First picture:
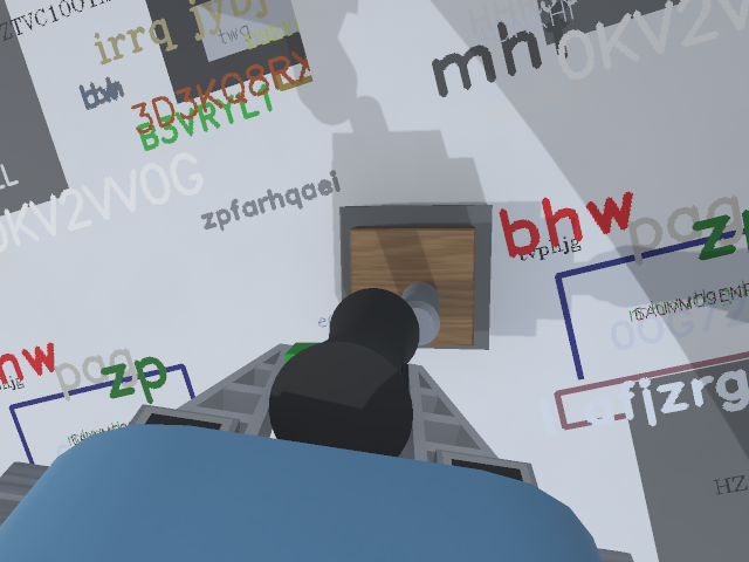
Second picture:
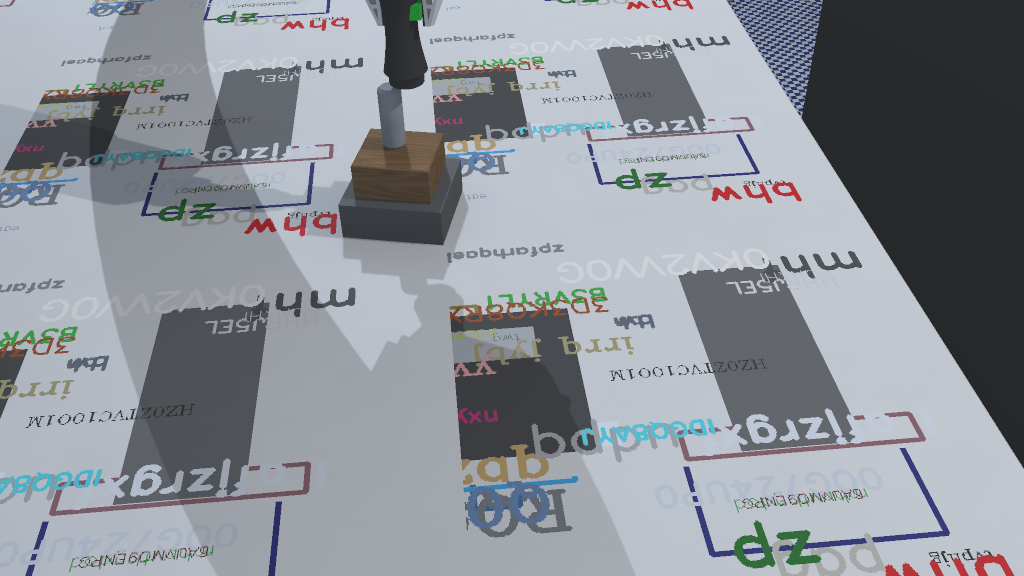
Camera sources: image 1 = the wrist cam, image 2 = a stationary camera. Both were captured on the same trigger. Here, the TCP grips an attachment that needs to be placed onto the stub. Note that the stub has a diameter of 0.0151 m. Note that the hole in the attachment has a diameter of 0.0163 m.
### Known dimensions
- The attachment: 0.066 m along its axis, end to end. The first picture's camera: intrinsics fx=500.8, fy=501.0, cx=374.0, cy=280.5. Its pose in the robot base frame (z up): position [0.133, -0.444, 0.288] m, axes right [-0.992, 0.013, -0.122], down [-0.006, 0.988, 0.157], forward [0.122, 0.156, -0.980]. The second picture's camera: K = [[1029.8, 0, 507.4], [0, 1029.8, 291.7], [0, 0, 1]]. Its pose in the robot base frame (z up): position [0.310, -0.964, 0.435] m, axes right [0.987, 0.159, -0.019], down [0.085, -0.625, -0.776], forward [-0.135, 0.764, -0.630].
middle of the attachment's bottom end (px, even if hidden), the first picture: (376, 326)
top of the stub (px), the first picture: (416, 324)
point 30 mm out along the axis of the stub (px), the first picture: (411, 352)
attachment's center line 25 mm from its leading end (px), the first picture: (367, 349)
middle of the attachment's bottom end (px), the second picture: (407, 81)
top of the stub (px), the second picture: (388, 86)
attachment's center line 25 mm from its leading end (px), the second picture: (403, 43)
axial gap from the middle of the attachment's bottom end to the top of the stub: 4 mm
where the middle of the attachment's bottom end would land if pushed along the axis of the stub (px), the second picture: (407, 87)
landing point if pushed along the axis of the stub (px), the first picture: (378, 322)

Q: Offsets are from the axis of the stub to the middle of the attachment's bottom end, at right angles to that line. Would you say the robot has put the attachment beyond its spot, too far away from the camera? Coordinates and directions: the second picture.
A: No

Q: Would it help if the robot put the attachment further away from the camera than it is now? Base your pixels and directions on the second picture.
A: Yes

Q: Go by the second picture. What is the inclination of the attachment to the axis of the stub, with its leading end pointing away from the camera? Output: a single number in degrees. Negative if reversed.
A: -0.1

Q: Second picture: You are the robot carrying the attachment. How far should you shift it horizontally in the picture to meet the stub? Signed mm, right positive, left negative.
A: -12 mm

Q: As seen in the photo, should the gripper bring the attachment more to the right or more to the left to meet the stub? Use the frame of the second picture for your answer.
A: It should bring it more to the left.
